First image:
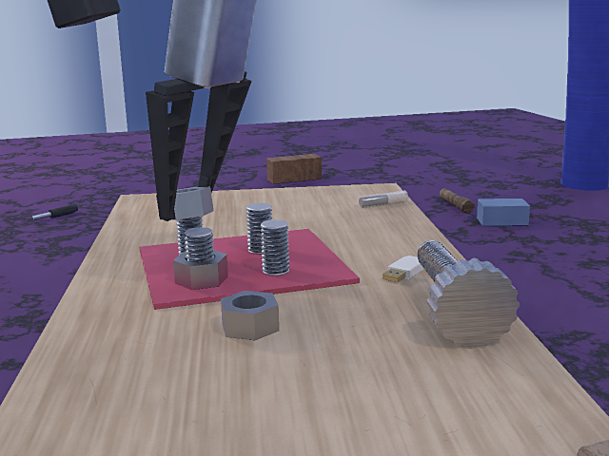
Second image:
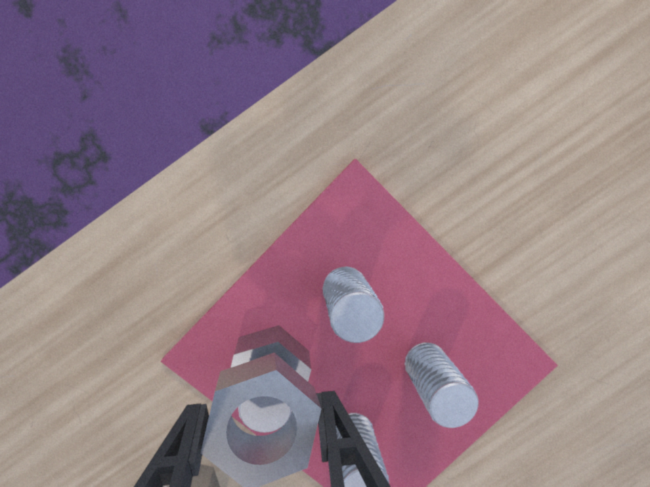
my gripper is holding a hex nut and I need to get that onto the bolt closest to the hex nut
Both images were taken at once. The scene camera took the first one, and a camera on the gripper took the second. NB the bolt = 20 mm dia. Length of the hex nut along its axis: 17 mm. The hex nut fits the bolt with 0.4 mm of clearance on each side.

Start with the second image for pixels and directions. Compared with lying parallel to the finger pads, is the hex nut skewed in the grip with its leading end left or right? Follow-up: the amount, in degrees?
Left, 4°
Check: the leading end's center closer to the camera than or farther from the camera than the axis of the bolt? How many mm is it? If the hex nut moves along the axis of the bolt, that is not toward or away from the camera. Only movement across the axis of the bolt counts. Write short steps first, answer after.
The second image: leading end at (262, 405), bolt at (265, 410)
The first image: leading end at (187, 215), bolt at (198, 231)
Let g be the gap along the axis, d the offset away from the second image's camera, and s the offset to the right in the second image
s ≈ -1.3 mm
In the second image it looks -1.4 mm out along the axis: 0.56 g + 0.83 d + 0.01 s = -1.4
In the first image it looks 11.2 mm out along the axis: 0.96 g - 0.21 d + 0.21 s = 11.2
Solving: g = 10.1 mm, d = -8.5 mm
Final answer: Closer, 8.5 mm
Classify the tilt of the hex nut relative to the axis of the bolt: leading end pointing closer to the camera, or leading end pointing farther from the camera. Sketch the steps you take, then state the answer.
Leading end at (262, 405)
10 mm back along its center line: (262, 419)
If it were straight, that would be at (260, 424)
The difference has a component of 4.7 px closer to the camera
At about 2.85 px/mm, that's 4.7 / 2.85 = 1.6 mm
Its rear end leans asin(1.6 / 10) = 9° that way, so its leading end points farther from the camera
Final answer: Farther
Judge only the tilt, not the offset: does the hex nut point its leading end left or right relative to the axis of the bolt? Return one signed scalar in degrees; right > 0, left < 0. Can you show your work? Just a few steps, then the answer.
Leading end at (262, 405)
10 mm back along its center line: (262, 419)
If it were straight, that would be at (260, 424)
The difference has a component of 1.6 px right
At about 3.22 px/mm, that's 1.6 / 3.22 = 0.5 mm
Its rear end leans asin(0.5 / 10) = 3° that way, so its leading end points left
Final answer: -3
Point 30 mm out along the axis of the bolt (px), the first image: (195, 188)
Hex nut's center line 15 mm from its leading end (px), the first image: (183, 193)
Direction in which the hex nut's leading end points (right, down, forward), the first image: [0.12, 0.98, 0.16]
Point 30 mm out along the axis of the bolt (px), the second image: (259, 471)
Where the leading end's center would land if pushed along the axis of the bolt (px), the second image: (263, 388)
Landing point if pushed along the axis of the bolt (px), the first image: (188, 229)
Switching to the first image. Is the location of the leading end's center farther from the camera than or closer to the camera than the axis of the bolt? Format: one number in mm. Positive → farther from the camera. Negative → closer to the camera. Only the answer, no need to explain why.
5.1
